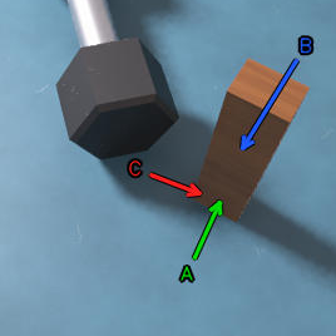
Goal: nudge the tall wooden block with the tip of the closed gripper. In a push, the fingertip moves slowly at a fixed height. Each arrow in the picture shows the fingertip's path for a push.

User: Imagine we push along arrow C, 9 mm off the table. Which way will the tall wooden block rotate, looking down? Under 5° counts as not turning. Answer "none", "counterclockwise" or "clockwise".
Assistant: counterclockwise
